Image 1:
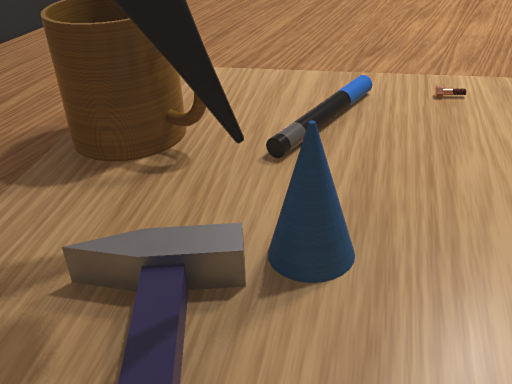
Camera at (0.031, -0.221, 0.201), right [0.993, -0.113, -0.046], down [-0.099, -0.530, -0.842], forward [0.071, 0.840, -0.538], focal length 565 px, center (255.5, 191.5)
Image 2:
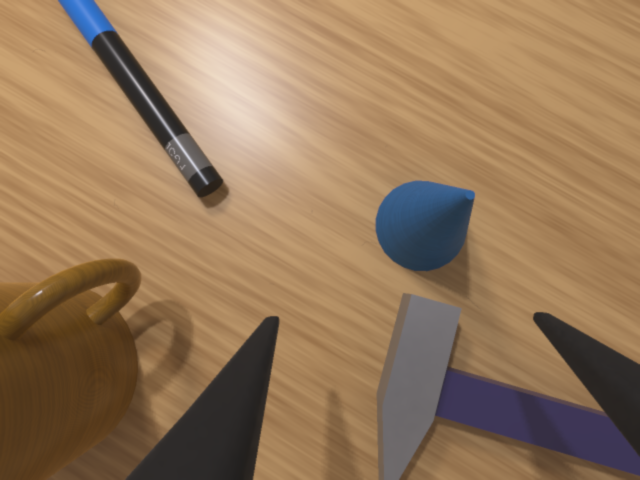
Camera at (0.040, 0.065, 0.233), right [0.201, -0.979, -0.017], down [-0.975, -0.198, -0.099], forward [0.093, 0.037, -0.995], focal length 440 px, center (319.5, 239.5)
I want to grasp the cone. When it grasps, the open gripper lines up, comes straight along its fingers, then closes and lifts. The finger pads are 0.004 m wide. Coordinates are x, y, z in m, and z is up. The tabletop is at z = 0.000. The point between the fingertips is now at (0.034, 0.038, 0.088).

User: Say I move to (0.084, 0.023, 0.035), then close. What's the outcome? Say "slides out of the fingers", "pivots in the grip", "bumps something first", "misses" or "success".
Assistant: success

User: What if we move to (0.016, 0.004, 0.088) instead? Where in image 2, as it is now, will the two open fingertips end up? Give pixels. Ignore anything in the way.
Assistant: (371, 400) and (632, 397)

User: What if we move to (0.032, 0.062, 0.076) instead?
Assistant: (215, 310) and (448, 307)

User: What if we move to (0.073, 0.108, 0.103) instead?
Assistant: (77, 151) and (346, 145)

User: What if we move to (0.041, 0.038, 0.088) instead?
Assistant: (283, 301) and (536, 298)
